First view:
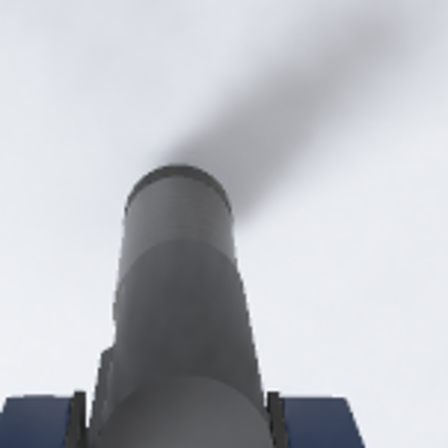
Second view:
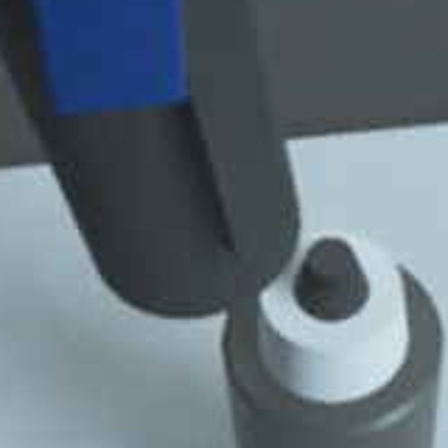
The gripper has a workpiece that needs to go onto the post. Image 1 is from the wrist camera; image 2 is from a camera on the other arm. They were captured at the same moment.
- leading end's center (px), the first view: [183, 298]
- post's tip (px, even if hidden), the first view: [177, 351]
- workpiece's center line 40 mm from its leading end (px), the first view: [185, 433]
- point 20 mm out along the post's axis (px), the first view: [177, 427]
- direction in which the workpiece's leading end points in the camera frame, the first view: [0.00, -0.10, 0.99]
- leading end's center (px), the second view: [196, 229]
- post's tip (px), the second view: [330, 256]
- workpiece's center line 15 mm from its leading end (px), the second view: [157, 109]
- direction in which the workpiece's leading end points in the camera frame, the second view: [0.07, 0.53, 0.84]
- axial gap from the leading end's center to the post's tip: 5.5 mm
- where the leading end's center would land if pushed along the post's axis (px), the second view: [202, 268]
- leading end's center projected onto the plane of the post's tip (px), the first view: [182, 282]
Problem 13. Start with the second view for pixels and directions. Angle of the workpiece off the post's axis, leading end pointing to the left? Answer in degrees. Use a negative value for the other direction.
-5
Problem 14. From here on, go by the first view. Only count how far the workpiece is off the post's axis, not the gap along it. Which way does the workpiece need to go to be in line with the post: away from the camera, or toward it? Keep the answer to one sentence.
It needs to go away from the camera.
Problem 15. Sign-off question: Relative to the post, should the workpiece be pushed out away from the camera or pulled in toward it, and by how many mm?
Out away from the camera, 10.2 mm
